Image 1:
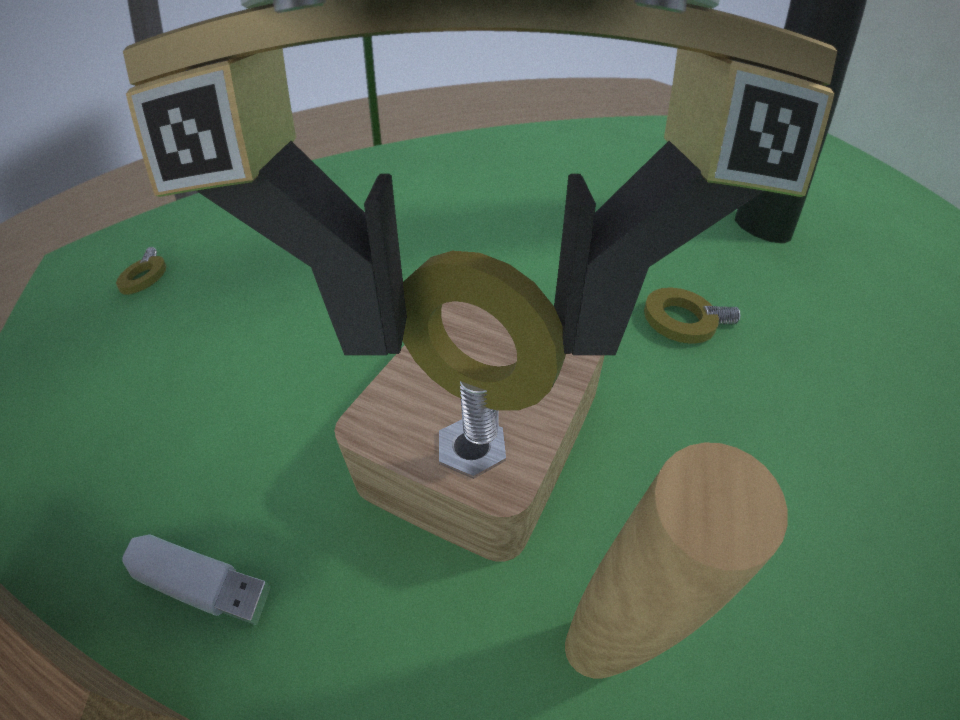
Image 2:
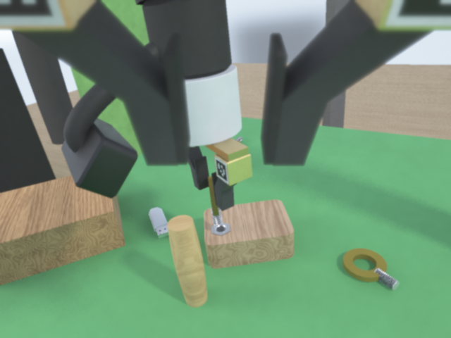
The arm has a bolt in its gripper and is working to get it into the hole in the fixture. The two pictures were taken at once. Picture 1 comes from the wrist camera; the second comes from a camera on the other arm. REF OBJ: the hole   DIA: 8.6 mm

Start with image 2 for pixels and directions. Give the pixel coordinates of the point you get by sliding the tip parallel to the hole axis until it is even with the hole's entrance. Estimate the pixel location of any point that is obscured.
[219, 231]
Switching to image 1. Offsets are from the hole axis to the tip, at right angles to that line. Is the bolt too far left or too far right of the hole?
right
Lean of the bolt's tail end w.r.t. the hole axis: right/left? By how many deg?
Left, 1 degree
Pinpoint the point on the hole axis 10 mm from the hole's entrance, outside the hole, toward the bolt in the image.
[470, 417]
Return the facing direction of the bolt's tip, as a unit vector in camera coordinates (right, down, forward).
[0.03, 0.73, 0.68]
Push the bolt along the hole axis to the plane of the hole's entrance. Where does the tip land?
[481, 454]
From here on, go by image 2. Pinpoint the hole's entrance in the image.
[220, 228]
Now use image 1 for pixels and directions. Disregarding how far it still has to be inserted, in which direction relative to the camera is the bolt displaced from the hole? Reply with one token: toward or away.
toward
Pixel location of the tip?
[480, 431]
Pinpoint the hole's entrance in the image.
[471, 444]
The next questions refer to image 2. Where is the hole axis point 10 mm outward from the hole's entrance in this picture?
[219, 219]
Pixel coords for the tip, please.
[217, 223]
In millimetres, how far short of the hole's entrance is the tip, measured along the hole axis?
8.9 mm
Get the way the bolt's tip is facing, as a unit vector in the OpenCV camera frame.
[0.11, 0.89, 0.45]
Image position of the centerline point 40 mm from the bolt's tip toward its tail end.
[211, 182]
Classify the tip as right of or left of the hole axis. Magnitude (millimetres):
Left, 1.8 mm
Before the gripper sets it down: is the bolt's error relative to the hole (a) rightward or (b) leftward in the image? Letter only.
b
